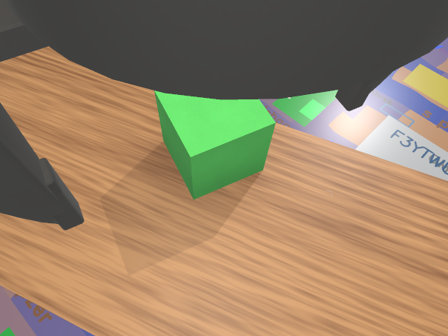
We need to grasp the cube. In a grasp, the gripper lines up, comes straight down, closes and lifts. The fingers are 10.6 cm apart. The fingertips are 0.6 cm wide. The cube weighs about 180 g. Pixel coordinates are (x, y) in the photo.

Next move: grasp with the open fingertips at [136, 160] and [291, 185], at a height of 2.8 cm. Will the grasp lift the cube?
No
